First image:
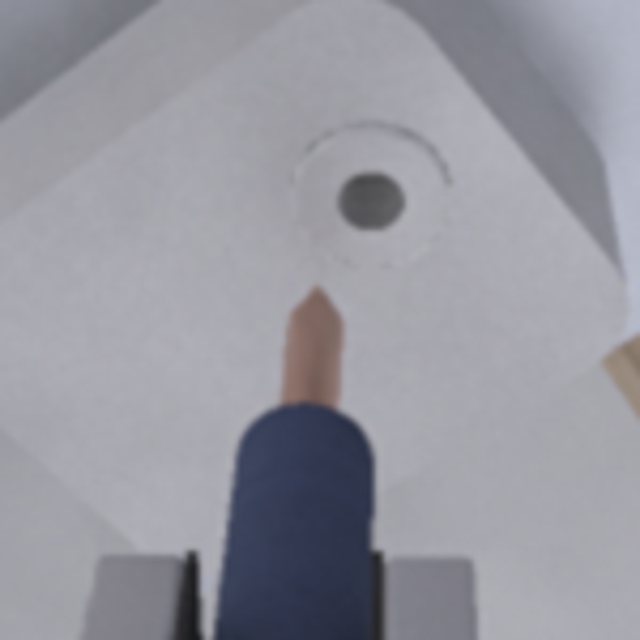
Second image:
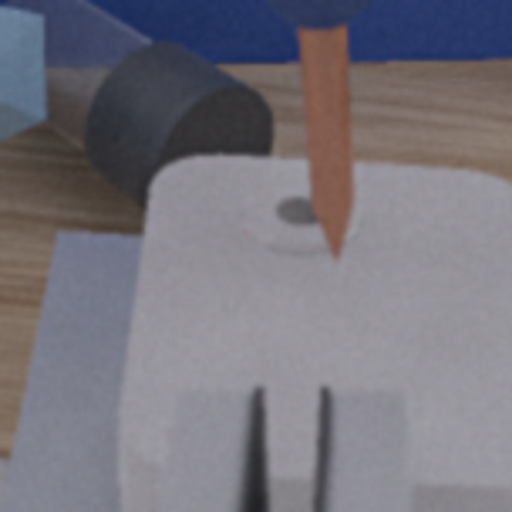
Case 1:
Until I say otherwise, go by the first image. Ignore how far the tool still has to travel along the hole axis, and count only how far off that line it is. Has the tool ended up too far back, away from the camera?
Yes
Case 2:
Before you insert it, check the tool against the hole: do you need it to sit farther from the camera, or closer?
Closer
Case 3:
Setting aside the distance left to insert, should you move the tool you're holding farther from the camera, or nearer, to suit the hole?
Nearer
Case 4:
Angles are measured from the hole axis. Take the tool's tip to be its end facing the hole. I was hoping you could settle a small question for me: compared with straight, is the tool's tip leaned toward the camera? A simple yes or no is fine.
No
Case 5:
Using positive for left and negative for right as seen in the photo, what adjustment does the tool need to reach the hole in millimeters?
-4.1 mm
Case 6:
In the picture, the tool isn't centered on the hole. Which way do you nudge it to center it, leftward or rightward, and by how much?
Rightward, 4.1 mm
